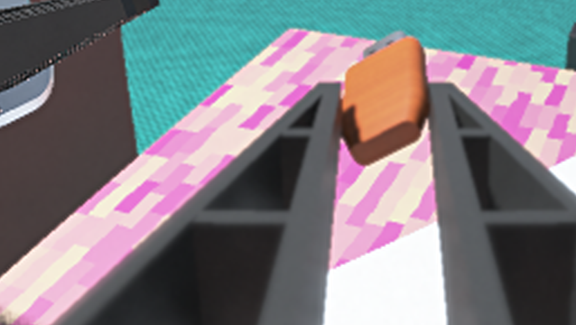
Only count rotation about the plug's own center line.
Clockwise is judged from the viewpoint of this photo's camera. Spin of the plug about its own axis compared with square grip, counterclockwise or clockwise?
counterclockwise
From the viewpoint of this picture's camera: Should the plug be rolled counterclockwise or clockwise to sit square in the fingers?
clockwise
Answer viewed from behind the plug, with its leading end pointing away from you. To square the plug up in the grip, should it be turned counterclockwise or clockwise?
clockwise
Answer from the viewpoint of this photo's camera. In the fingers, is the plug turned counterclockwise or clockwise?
counterclockwise
